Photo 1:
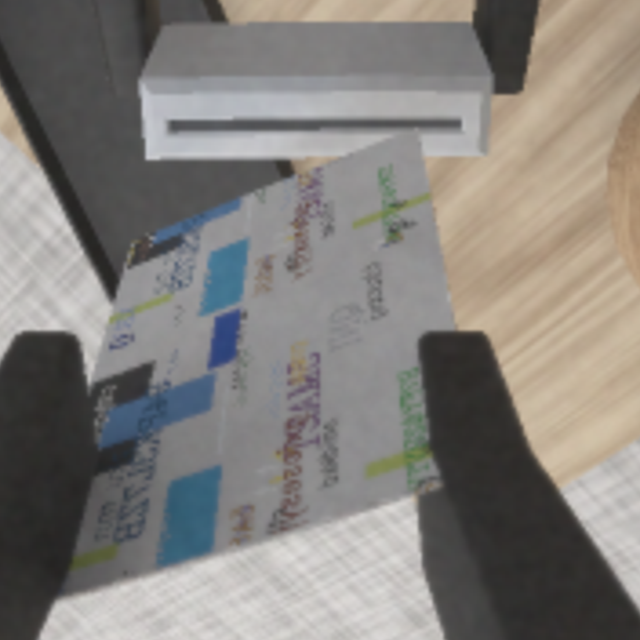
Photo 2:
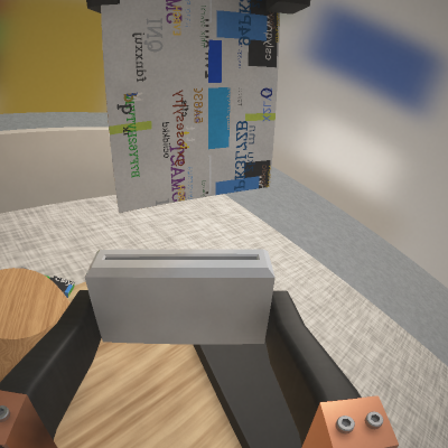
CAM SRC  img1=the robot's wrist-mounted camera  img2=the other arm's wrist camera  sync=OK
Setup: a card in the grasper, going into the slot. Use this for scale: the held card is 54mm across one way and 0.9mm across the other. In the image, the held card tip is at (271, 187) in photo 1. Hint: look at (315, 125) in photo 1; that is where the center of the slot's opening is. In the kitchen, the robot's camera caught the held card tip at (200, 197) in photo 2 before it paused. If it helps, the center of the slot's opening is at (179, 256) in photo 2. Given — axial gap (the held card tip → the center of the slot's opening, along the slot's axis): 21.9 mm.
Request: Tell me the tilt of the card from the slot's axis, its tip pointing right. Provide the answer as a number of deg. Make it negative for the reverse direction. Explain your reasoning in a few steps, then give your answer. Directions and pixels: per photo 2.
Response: Tip at (200, 197)
50 mm back along its center line: (199, 40)
If it were straight, that would be at (199, 40)
The difference has a component of 0.0 px left
At about 3.55 px/mm, that's 0.0 / 3.55 = 0.0 mm
Its back end leans asin(0.0 / 50) = 0° that way
Answer: 0
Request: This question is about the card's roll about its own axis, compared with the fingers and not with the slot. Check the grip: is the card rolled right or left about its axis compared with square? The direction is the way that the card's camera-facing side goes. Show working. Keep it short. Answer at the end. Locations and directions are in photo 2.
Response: Across its tip, its midline runs from (123, 212) to (266, 187)
Square in the fingers, that would run from (123, 199) to (277, 198)
So it's rolled about 23° right
Answer: Right
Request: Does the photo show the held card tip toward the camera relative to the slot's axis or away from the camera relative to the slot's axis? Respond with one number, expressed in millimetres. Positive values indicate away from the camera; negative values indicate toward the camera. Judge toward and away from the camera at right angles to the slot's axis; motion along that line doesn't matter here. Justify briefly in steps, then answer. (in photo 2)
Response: Photo 2: tip at (200, 197), slot at (179, 256)
Photo 1: tip at (271, 187), slot at (315, 125)
Let g be the gap along the axis, d the offset away from photo 2's camera, and s the offset to the right in photo 2
s ≈ 7.5 mm
In photo 2 it looks 19.1 mm out along the axis: 0.84 g + 0.55 d - 0.02 s = 19.1
In photo 1 it looks 10.7 mm out along the axis: 0.39 g + 0.92 d + 0.08 s = 10.7
Solving: g = 21.8 mm, d = 1.7 mm
Answer: 1.7
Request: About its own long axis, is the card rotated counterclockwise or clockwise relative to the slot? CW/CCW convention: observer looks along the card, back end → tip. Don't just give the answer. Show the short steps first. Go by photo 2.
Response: Across its tip, its midline runs from (123, 212) to (266, 187)
Matched to the slot, that would run from (123, 199) to (277, 198)
So it's rolled about 23° counterclockwise
Answer: Counterclockwise
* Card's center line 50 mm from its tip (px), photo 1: (255, 355)
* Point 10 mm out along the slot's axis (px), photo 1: (314, 147)
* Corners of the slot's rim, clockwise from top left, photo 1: (168, 121), (462, 119), (462, 131), (169, 133)
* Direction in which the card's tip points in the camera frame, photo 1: [0.01, -0.52, 0.86]
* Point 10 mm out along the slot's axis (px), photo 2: (178, 232)
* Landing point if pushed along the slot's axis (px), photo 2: (200, 253)
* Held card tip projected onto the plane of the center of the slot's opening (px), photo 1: (276, 136)
